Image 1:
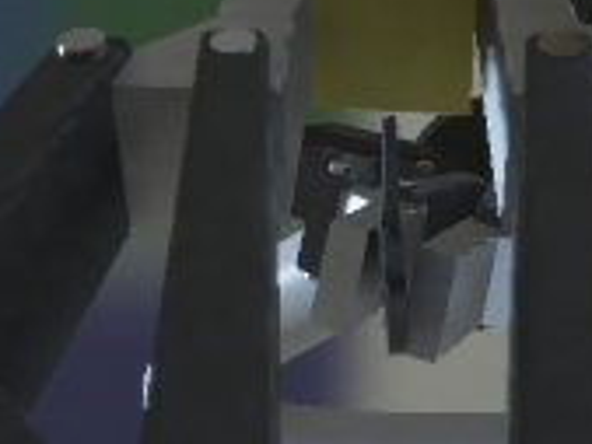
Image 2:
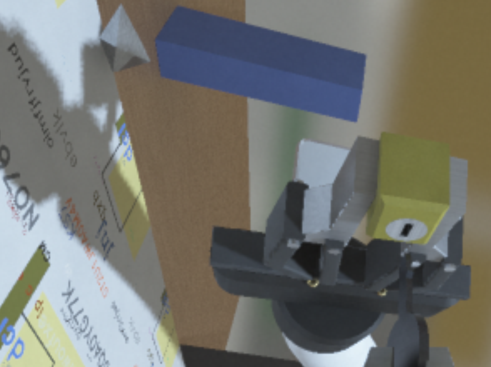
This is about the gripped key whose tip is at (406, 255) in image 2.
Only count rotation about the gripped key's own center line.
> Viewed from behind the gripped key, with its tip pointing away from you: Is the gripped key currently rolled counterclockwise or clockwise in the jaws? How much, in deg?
Clockwise, 24°
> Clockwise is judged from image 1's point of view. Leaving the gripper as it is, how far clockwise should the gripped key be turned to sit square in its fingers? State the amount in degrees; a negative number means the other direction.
24
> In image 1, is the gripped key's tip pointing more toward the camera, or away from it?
Toward
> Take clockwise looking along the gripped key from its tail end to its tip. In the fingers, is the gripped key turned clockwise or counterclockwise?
Clockwise
